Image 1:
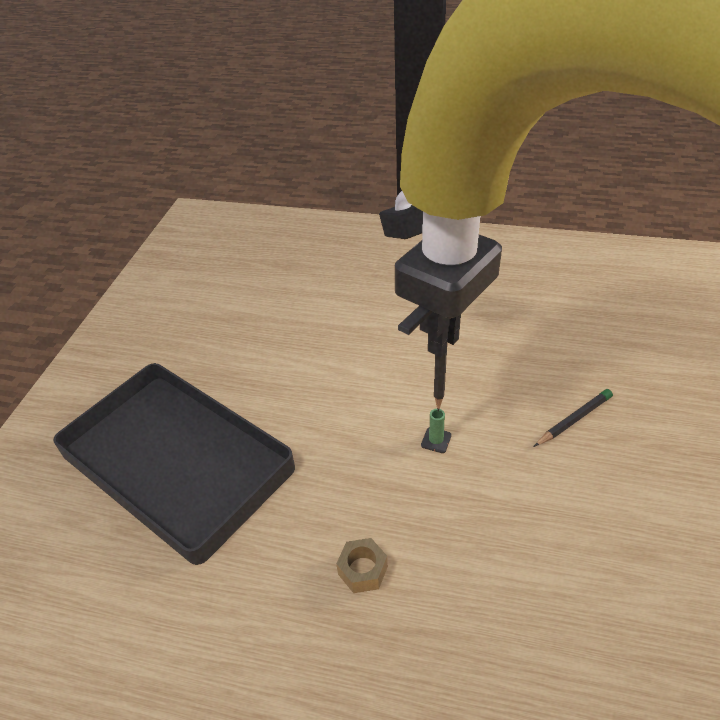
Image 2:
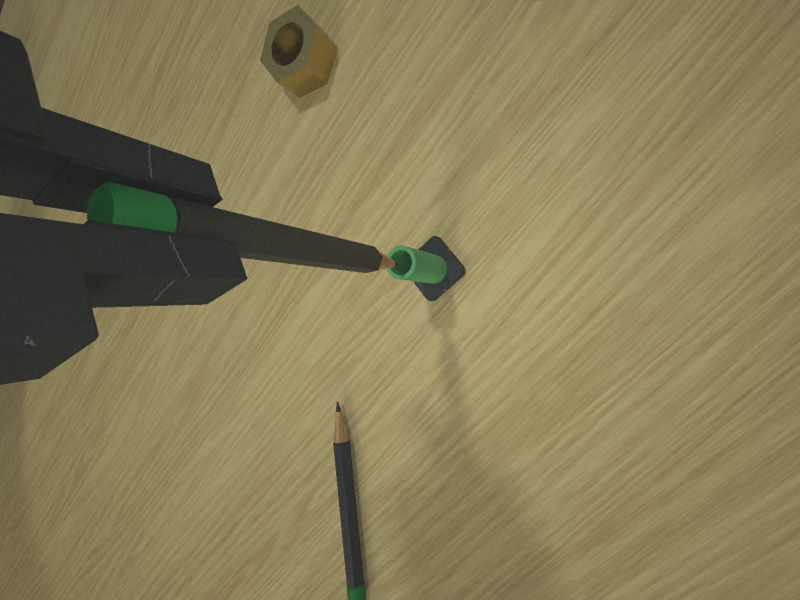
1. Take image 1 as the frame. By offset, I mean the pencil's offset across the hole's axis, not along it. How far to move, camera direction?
1.2 mm toward the camera.

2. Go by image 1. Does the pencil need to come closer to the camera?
Yes.

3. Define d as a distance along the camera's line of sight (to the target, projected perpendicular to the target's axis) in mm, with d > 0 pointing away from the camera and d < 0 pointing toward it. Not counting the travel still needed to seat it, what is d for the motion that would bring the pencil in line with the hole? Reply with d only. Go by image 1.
-1.2

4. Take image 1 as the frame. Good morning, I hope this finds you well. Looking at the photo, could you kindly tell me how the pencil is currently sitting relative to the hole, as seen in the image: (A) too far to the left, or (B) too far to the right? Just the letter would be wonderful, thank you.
B
